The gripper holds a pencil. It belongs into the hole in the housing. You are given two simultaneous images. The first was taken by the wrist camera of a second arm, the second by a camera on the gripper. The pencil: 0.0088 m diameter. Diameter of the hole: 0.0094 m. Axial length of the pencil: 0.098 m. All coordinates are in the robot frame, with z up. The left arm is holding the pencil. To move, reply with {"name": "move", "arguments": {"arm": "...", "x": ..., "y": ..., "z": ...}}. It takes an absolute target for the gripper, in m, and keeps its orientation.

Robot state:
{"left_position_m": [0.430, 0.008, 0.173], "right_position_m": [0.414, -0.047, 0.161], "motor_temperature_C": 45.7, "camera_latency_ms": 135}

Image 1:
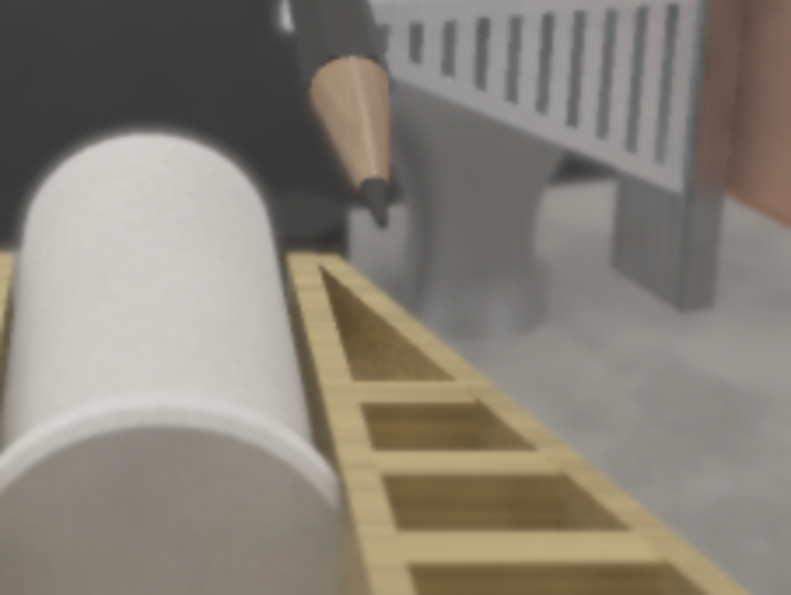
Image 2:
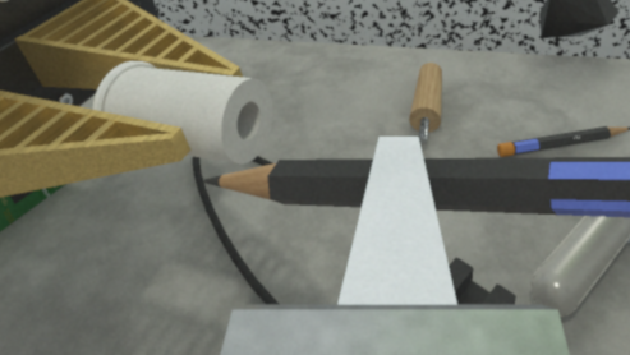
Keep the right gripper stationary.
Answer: {"name": "move", "arguments": {"arm": "right", "x": 0.414, "y": -0.047, "z": 0.161}}
